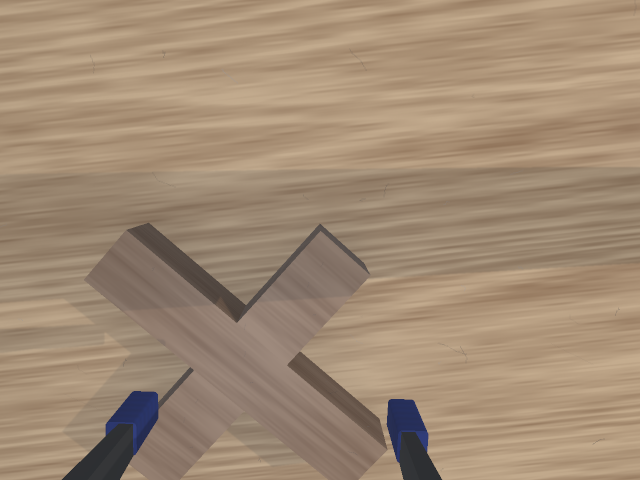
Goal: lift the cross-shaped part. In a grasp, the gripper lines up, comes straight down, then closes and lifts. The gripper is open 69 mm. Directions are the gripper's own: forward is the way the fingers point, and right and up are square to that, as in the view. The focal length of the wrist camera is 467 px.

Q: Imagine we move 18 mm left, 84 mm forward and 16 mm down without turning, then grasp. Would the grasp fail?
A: No

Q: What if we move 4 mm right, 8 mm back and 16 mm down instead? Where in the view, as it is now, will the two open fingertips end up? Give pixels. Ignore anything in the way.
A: (162, 470) and (400, 477)

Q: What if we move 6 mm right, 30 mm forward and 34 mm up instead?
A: (203, 273) and (397, 280)

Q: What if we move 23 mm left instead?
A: (80, 403) and (310, 410)

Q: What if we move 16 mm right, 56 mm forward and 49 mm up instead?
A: (242, 224) and (412, 230)

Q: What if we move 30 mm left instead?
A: (57, 402) and (287, 409)
